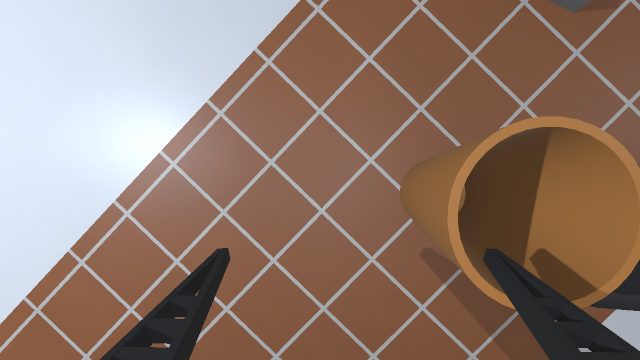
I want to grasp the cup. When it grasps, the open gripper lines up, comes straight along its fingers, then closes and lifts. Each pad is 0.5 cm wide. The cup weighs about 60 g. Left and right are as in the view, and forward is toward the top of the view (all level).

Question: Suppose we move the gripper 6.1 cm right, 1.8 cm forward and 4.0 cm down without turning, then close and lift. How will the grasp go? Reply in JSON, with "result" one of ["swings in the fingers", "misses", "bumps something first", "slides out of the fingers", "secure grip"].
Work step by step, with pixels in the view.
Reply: Open fingertips: [379, 193] and [566, 193]
Their height above the table: 5.9 cm
Way in: clear.
The fingers overlap it by 4.7 cm from their tips.
Width at the pads: 6.3 cm
Once gripped, the pads press on it about 10° from head-on.
Weight: about 60 g
Center of mass: [469, 200]
The pads can hold that.
Answer: {"result": "secure grip"}

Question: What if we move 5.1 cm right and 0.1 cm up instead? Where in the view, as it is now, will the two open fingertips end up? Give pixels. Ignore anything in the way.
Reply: [373, 255] and [637, 256]

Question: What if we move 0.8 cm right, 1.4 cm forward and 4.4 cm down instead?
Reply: [275, 201] and [451, 201]
